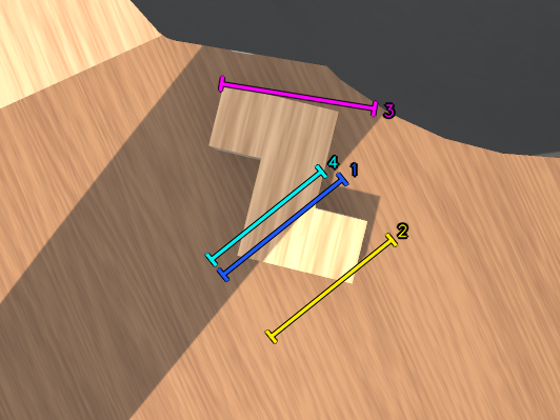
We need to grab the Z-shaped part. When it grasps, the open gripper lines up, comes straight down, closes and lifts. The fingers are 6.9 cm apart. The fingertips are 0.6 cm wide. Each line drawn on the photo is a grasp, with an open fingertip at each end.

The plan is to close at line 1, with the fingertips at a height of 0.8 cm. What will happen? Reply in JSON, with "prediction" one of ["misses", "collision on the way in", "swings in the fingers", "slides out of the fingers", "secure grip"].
{"prediction": "secure grip"}
